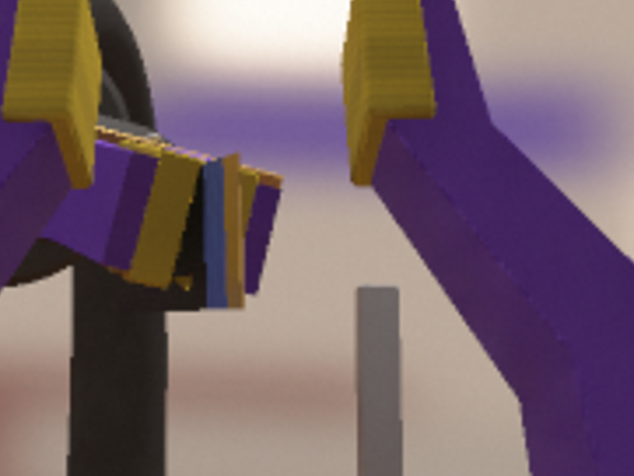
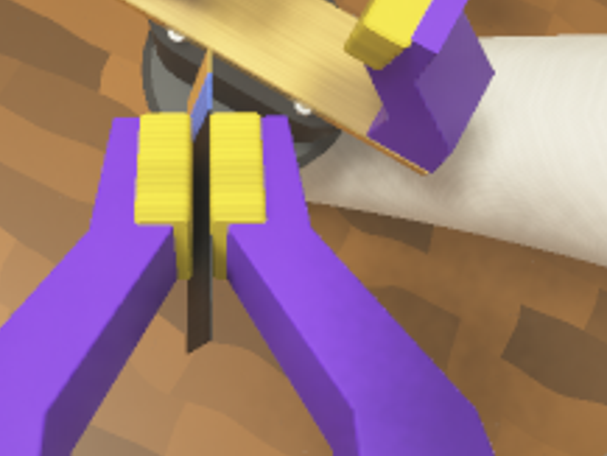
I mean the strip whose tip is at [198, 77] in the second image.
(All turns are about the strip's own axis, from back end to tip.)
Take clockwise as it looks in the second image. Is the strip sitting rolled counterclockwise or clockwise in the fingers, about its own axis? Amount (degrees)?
clockwise, 10.5 deg
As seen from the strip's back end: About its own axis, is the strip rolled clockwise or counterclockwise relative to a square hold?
clockwise
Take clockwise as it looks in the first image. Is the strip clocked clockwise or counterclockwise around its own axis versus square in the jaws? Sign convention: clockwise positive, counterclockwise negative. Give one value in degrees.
-10.5
